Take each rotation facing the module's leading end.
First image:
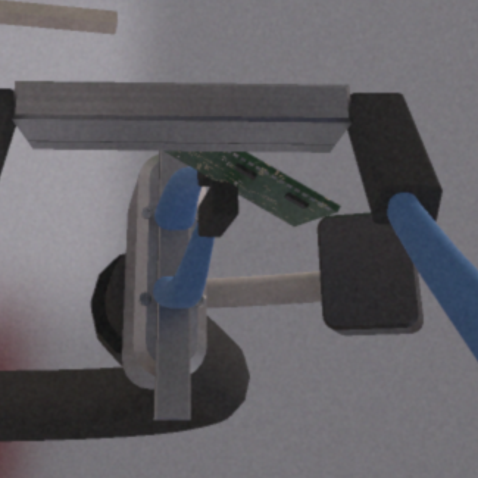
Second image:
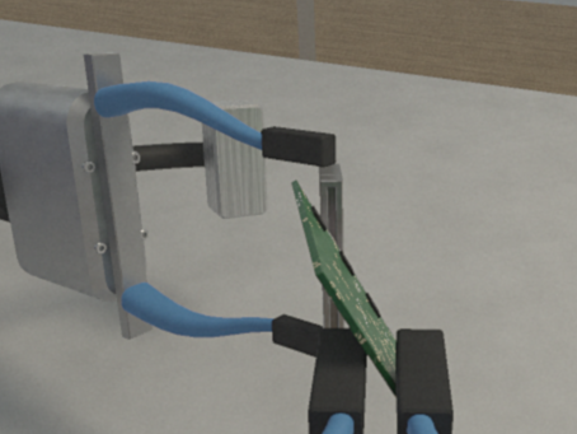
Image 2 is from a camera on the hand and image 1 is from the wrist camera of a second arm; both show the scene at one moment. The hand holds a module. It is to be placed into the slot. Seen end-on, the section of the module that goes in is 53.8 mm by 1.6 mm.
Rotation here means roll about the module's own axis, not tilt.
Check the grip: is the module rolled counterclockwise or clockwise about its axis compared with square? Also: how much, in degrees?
Clockwise, 29.3 deg
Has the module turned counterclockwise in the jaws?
No
